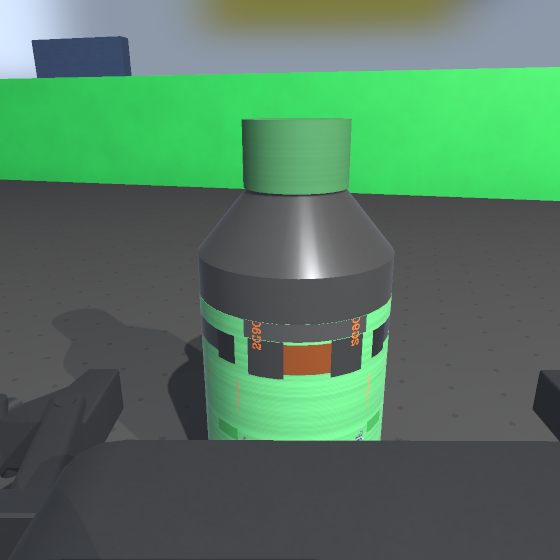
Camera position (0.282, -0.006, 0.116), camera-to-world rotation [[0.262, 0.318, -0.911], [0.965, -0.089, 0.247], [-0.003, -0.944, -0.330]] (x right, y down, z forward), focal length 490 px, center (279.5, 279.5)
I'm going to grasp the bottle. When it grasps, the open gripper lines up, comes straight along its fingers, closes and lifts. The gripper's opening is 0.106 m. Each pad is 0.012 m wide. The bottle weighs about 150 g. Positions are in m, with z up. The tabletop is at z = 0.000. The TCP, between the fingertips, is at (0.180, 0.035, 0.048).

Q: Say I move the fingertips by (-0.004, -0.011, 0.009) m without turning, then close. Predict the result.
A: It slips out as the fingers close.

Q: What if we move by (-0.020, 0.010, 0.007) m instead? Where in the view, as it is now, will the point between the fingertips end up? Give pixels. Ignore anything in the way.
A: (337, 328)

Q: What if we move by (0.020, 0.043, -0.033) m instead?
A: (505, 515)

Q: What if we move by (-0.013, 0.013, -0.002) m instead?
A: (354, 366)

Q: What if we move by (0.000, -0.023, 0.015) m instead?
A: (239, 347)

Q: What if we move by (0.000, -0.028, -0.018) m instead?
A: (223, 467)

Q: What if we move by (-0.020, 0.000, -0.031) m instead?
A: (302, 442)

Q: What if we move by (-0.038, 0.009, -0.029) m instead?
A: (310, 403)
